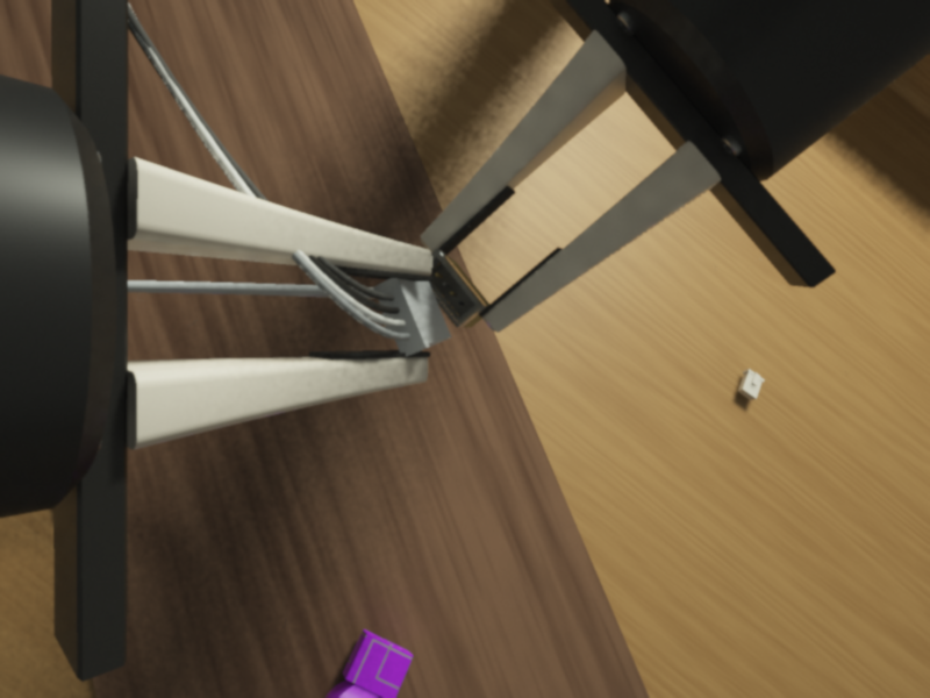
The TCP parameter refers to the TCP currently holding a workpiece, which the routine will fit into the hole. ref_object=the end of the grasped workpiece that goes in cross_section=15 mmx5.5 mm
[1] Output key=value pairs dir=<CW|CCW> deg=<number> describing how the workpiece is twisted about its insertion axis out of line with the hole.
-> dir=CW deg=16

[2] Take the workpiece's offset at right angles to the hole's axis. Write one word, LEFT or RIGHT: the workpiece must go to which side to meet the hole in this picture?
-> RIGHT

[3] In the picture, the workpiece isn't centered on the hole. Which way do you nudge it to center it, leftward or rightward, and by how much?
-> Rightward, 3.9 mm

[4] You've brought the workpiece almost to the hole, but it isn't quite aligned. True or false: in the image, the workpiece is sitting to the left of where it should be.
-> True

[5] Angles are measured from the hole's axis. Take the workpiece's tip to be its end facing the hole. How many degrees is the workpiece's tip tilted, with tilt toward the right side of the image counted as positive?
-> 9°

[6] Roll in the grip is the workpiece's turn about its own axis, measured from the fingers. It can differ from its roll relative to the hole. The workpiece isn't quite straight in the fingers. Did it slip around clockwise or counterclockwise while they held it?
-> It slipped around counterclockwise, 25 degrees.

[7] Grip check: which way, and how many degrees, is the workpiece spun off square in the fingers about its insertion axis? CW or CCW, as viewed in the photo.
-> CCW 25°

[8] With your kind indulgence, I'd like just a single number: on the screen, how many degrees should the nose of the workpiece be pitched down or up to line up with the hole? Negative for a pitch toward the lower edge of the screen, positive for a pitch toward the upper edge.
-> -4°

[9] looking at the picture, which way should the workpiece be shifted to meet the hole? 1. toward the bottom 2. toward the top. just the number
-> 2

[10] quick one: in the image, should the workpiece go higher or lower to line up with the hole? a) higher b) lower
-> a
